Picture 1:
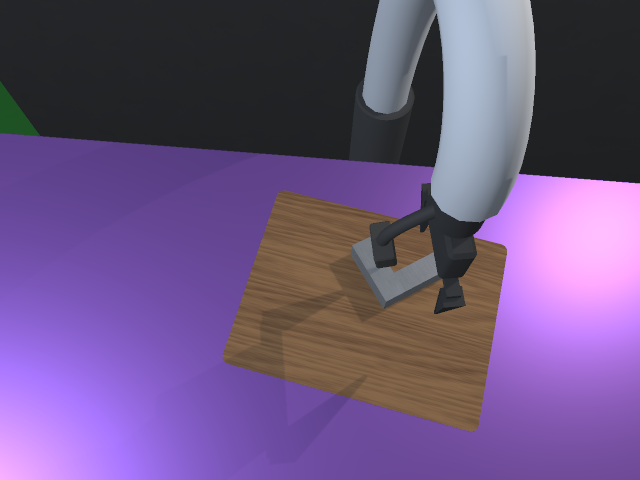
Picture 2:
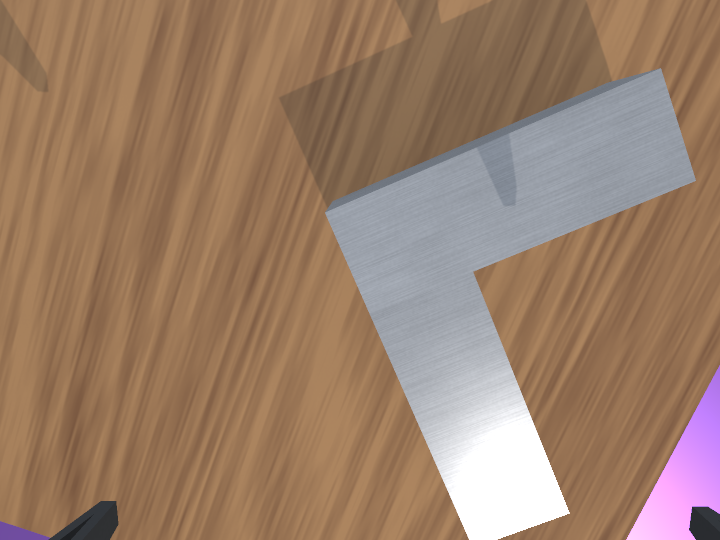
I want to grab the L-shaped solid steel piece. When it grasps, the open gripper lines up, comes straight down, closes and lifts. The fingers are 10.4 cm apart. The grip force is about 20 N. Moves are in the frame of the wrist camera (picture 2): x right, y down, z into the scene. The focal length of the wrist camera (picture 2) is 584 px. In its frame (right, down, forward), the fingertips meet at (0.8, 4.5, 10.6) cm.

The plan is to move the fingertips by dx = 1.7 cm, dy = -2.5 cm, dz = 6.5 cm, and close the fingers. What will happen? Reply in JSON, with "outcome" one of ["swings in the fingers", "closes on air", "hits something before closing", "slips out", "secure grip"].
{"outcome": "swings in the fingers"}

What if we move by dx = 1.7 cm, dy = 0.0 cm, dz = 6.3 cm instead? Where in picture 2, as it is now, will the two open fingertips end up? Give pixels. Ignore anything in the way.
(265, 423) and (626, 425)

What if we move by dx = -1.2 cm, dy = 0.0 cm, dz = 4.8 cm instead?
(146, 438) and (540, 440)
